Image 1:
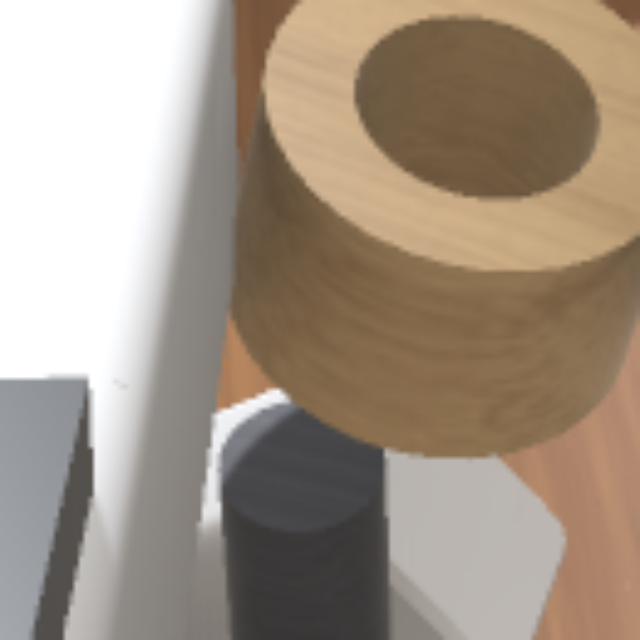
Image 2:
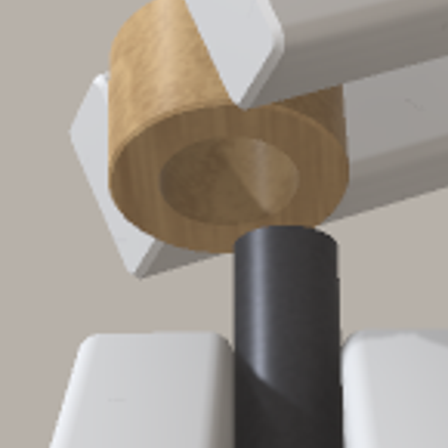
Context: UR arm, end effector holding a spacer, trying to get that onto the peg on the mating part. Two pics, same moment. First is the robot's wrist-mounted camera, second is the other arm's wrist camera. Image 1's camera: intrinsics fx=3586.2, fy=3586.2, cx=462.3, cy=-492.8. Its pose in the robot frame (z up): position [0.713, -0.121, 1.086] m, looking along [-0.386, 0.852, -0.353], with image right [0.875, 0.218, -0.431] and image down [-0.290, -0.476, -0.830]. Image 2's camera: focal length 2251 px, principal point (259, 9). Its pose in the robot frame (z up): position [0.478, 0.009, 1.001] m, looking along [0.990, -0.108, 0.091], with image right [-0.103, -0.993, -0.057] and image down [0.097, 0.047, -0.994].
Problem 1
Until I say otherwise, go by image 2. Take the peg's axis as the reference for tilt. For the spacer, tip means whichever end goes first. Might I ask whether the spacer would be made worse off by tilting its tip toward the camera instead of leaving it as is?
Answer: Yes

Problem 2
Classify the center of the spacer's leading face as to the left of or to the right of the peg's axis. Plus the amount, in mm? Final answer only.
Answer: Left, 4.0 mm

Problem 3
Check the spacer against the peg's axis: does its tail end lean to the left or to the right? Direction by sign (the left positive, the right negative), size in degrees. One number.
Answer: 1

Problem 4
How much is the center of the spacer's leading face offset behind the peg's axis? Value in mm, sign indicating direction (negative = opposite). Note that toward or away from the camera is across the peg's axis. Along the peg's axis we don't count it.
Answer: 4.7

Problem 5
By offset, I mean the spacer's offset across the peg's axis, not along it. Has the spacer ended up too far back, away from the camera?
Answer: Yes
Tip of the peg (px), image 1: (301, 464)
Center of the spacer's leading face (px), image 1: (427, 296)
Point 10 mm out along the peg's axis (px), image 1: (292, 303)
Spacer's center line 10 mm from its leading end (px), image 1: (469, 134)
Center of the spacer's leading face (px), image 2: (228, 182)
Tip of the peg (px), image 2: (285, 248)
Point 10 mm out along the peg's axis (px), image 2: (283, 123)
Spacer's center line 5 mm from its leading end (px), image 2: (226, 129)
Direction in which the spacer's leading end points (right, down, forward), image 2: [0.03, 0.73, -0.69]
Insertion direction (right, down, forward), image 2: [0.01, 0.85, -0.53]
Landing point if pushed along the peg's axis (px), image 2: (228, 278)
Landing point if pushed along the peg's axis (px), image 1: (430, 419)

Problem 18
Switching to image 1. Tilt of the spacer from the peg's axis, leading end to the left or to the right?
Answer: Left

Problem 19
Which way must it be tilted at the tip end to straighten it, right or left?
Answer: right
